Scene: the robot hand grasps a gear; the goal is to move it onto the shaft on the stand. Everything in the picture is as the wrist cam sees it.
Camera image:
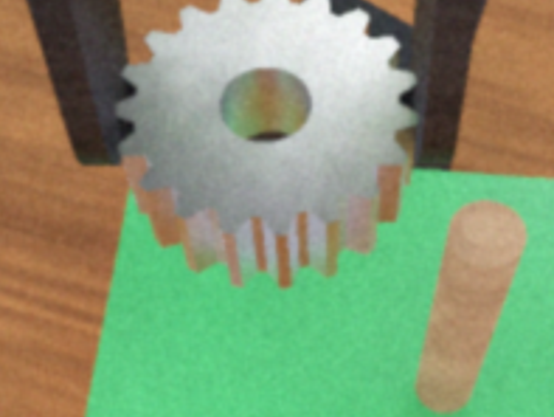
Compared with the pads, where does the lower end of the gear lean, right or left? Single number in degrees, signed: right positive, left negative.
0
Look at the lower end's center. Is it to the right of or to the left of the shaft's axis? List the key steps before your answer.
Lower end at [271, 166], shaft at [489, 226]
Gap along the axis ≈ 5.9 mm
Pushed straight on, it lands at [273, 190]
Its miss has a component of 218.4 px left
Scale that way ≈ 7.13 px/mm
Offset = 218.4 / 7.13 = 30.6 mm
So: left
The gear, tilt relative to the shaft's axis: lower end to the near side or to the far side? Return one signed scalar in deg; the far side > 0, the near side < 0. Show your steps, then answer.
Lower end at [271, 166]
10 mm back along its center line: [267, 119]
If it were straight, that would be at [267, 119]
The difference has a component of 0.1 px to the near side
At about 6.46 px/mm, that's 0.1 / 6.46 = 0.0 mm
Its back end leans asin(0.0 / 10) = 0° that way
So: 0
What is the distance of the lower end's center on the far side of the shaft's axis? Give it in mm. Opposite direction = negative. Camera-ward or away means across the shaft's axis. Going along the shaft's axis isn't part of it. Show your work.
Lower end at [271, 166], shaft at [489, 226]
Gap along the axis ≈ 5.9 mm
Pushed straight on, it lands at [273, 190]
Its miss has a component of 18.1 px to the far side
Scale that way ≈ 6.06 px/mm
Offset = 18.1 / 6.06 = 3.0 mm
So: 3.0
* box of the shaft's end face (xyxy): [463, 204, 515, 249]
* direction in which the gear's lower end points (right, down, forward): [0.03, 0.40, 0.92]
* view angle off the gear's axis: 35 degrees
